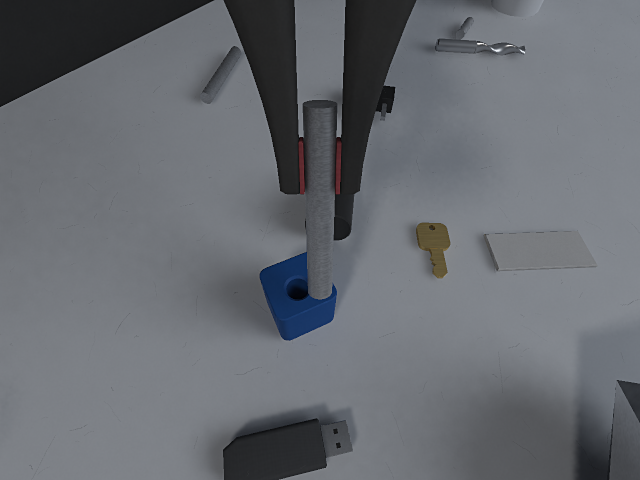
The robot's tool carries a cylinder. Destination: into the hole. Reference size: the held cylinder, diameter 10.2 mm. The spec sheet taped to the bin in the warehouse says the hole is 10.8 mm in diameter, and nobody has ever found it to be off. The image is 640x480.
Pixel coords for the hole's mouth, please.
(297, 287)
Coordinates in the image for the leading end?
(319, 290)
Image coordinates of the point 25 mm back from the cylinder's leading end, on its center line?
(319, 242)
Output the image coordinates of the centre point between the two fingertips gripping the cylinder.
(319, 191)
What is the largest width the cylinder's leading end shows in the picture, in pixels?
24
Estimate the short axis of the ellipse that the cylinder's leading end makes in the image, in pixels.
17
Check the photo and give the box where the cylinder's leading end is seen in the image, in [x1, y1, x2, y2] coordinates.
[307, 282, 332, 299]
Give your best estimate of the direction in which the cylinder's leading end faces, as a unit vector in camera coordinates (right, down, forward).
[0.00, 0.81, 0.58]
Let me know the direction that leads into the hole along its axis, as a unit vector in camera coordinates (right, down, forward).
[-0.01, 0.55, 0.84]
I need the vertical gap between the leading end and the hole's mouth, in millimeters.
13.5
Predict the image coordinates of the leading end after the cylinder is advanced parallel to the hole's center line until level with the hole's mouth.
(319, 303)
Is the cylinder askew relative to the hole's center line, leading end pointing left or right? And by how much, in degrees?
1 deg left
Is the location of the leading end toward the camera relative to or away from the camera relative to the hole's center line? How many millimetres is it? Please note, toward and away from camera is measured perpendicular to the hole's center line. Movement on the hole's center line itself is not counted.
8.1 mm toward
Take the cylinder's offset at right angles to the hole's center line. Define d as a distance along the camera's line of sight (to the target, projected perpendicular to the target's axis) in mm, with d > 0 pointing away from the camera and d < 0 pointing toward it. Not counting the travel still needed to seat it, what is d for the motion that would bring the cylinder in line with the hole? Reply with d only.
8.1
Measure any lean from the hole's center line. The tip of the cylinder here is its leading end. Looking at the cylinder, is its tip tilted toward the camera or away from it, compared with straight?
toward
